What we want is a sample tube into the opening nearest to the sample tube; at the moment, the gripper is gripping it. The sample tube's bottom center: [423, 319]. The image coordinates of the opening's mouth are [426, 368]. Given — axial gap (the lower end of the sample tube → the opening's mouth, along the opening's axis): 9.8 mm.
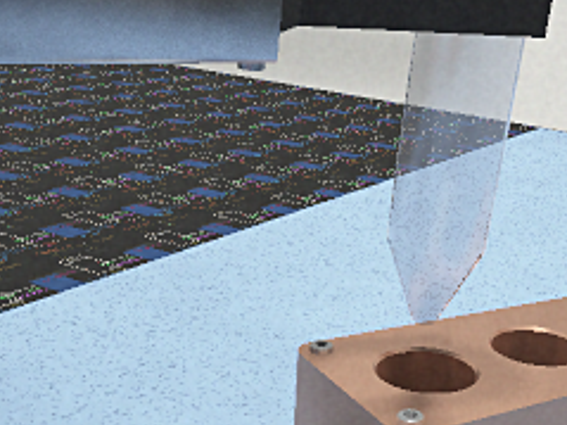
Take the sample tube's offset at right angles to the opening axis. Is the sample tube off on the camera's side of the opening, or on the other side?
the other side
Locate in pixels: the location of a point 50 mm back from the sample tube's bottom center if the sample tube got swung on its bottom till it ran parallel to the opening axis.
[442, 112]
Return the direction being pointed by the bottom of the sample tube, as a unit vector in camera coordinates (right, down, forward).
[-0.16, 0.89, 0.42]
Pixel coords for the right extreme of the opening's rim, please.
[476, 373]
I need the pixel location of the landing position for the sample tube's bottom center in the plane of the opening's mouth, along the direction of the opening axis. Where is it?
[420, 356]
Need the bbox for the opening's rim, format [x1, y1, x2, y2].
[376, 348, 476, 391]
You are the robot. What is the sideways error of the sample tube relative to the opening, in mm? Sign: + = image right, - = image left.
-2 mm
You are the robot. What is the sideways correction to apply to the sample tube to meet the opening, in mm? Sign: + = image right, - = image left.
+2 mm
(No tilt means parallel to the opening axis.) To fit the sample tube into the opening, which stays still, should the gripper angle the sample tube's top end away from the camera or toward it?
Angle the top end 8 degrees away from the camera.
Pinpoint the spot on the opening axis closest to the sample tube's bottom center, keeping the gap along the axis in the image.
[430, 330]
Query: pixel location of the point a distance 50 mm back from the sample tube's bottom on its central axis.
[455, 122]
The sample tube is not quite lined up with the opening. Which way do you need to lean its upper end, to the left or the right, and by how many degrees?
To the left, 4°
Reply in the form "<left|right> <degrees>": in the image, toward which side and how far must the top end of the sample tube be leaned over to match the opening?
left 4
